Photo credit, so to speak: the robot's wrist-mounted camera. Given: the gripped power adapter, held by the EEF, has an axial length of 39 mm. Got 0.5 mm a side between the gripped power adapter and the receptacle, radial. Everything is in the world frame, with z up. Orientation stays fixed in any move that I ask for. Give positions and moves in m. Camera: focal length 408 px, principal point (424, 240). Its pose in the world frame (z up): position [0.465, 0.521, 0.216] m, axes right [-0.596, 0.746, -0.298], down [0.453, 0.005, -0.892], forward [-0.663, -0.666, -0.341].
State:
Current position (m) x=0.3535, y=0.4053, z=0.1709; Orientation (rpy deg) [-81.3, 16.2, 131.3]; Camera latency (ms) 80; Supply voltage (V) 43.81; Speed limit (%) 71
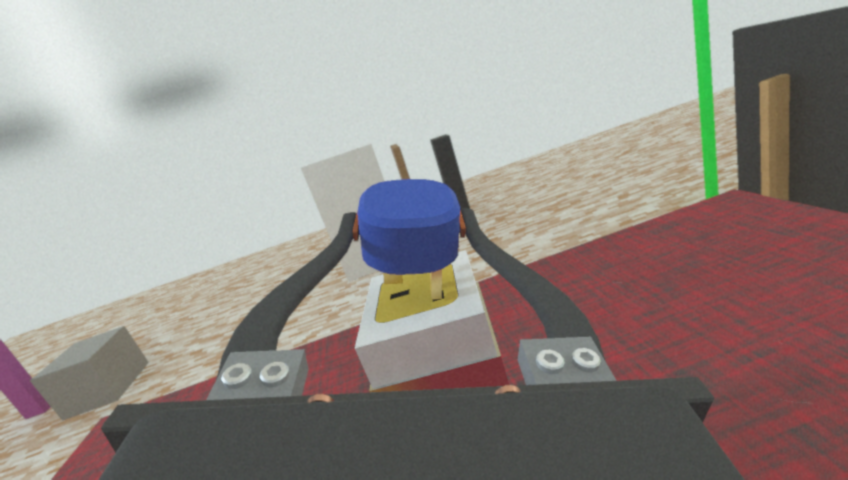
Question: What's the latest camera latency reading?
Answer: 80 ms
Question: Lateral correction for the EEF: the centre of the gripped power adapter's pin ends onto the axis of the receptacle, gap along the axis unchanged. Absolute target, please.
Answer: x=0.3509, y=0.4035, z=0.1709
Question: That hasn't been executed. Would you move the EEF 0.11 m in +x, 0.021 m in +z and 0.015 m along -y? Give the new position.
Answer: x=0.4635, y=0.3903, z=0.1919
